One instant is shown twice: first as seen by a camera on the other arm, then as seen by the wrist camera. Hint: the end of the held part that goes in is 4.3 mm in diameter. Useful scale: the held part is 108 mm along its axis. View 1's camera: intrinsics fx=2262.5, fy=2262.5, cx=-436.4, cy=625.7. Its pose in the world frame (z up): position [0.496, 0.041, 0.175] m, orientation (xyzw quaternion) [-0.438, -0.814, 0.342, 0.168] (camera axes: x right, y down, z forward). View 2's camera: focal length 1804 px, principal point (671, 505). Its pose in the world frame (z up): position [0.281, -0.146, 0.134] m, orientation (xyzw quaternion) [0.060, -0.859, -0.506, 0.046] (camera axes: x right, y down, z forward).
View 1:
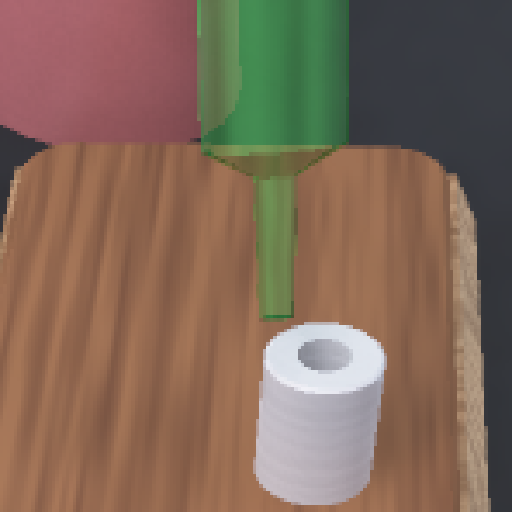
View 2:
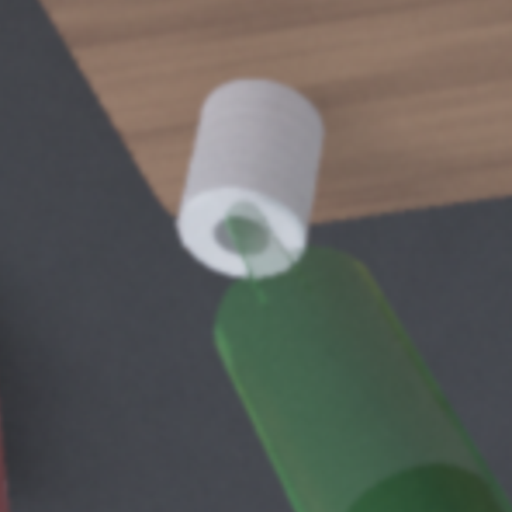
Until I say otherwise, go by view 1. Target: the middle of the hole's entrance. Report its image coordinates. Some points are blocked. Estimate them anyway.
(324, 355)
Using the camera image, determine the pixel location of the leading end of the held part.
(276, 317)
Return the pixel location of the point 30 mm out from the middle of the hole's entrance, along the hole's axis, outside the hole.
(353, 103)
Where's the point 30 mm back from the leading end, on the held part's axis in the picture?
(272, 22)
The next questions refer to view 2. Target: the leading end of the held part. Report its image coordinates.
(242, 216)
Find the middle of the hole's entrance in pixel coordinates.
(241, 236)
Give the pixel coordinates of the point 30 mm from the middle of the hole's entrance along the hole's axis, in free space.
(192, 487)
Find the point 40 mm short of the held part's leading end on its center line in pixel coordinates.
(384, 475)
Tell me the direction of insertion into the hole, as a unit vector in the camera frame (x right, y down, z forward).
[0.00, -0.81, 0.58]
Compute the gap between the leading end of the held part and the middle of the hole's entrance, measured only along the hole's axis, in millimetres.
2.7 mm
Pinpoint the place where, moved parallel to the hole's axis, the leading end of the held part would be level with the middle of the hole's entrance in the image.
(246, 195)
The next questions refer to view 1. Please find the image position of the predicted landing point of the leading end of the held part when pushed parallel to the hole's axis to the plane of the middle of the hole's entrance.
(274, 338)
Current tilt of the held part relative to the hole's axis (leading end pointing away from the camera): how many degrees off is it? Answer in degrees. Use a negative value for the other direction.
-27.7
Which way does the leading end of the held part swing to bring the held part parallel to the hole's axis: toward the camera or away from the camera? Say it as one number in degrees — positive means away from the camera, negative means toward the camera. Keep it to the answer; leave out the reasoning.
27.7
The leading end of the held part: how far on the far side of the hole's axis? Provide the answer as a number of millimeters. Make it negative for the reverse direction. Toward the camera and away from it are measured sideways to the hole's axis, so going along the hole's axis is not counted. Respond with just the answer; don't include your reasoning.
2.4
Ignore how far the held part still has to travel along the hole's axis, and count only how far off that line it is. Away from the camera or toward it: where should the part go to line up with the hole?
Toward it
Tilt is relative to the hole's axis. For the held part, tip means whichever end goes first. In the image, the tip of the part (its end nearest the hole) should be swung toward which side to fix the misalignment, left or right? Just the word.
left
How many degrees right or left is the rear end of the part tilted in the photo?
6.0° left.
